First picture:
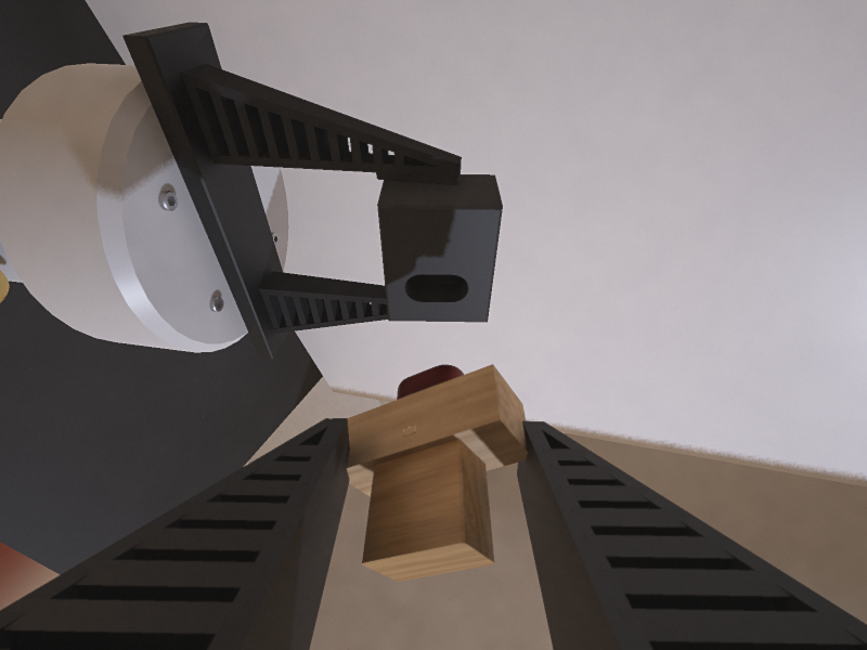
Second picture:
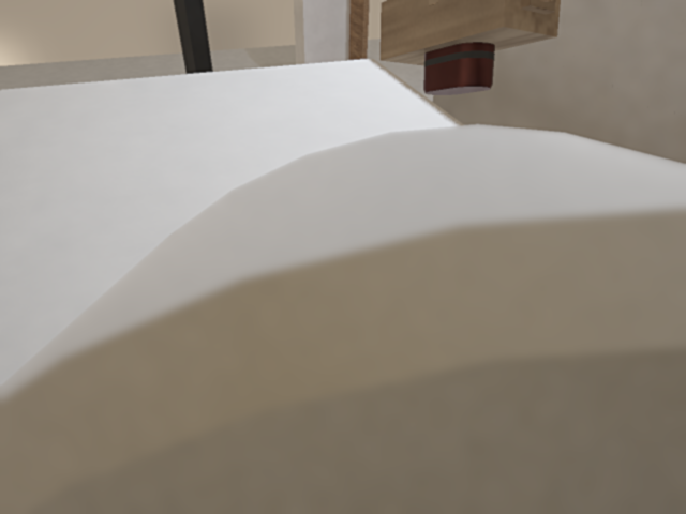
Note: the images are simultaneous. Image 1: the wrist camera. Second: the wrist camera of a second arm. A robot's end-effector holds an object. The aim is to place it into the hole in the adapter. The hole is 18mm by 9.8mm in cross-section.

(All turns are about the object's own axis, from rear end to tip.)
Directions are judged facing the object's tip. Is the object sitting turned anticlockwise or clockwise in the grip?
Clockwise
